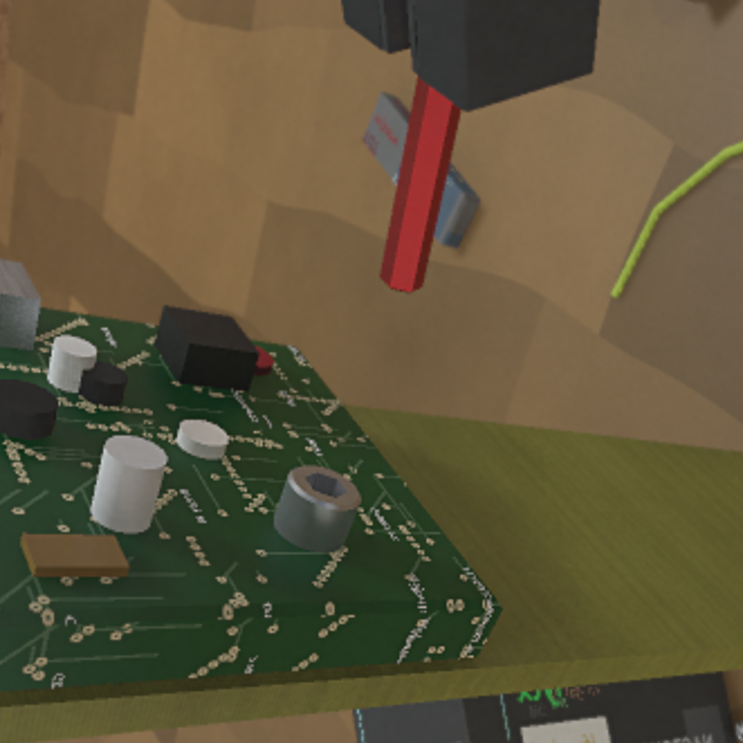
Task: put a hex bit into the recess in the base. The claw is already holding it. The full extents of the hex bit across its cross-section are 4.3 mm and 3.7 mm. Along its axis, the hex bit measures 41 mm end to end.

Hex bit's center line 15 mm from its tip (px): (434, 119)
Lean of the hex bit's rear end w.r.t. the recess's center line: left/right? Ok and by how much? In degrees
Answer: Left, 8.5 degrees
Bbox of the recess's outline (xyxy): [305, 472, 346, 497]
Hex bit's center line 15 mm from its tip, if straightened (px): (459, 125)
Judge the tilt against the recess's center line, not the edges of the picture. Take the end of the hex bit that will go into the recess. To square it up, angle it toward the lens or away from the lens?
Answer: Toward the lens
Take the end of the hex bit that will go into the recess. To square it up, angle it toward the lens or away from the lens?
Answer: Toward the lens
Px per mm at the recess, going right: 9.3
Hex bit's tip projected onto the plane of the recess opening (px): (326, 485)
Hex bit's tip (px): (400, 284)
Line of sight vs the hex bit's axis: 68.3 degrees
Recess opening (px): (326, 485)
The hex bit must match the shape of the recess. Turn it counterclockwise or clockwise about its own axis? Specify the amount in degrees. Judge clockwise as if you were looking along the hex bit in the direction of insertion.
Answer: Clockwise, 1.2 degrees
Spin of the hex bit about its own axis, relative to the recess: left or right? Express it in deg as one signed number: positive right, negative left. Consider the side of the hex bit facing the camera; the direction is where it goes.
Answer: 1.2
